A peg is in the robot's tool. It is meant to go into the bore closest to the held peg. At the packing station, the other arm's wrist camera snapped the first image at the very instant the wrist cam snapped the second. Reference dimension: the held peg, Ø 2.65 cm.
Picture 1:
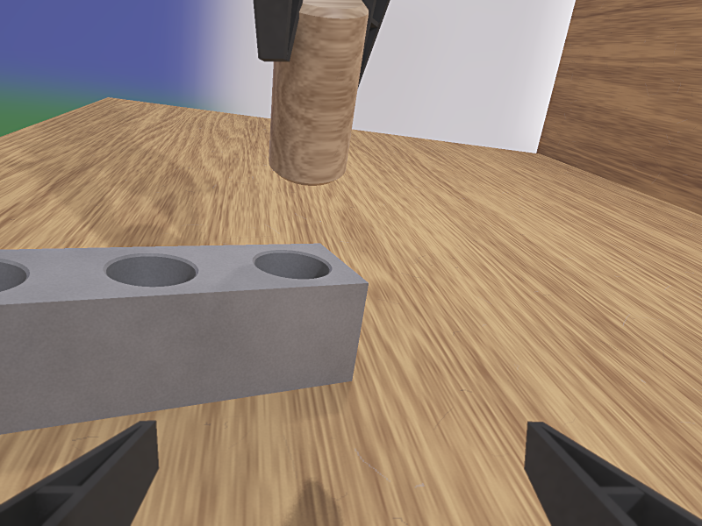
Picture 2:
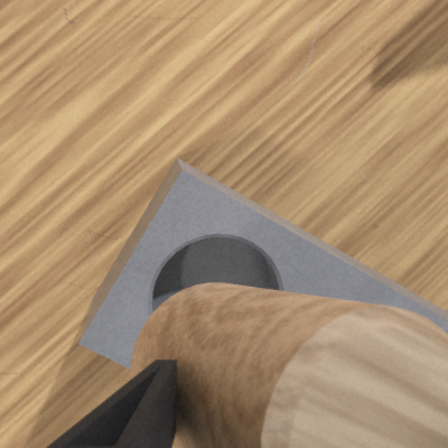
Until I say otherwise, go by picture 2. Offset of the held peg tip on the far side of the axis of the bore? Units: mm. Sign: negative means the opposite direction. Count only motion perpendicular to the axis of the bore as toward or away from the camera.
0.5
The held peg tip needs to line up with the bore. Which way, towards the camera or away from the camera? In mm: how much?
0.5 mm towards
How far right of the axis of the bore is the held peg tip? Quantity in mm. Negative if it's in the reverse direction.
-4.6
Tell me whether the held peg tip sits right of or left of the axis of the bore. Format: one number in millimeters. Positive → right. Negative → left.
-4.6
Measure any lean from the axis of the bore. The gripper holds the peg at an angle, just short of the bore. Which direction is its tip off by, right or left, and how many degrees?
Left, 17 degrees
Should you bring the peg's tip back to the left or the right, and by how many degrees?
The right, 17°
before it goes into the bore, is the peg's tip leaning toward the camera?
no
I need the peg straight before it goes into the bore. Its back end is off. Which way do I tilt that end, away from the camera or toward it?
Away from the camera.
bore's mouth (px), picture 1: (292, 263)
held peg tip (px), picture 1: (307, 168)
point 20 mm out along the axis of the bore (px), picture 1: (298, 209)
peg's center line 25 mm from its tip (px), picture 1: (313, 99)
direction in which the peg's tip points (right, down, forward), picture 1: [-0.13, 0.78, 0.61]
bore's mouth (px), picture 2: (217, 301)
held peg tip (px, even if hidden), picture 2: (207, 363)
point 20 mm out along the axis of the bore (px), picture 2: (226, 328)
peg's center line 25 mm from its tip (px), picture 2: (268, 389)
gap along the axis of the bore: 33.5 mm
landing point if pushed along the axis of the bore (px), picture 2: (196, 309)
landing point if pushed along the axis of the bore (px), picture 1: (296, 259)
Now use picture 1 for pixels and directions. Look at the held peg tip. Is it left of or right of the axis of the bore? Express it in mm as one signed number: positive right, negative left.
1.1
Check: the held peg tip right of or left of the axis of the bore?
right
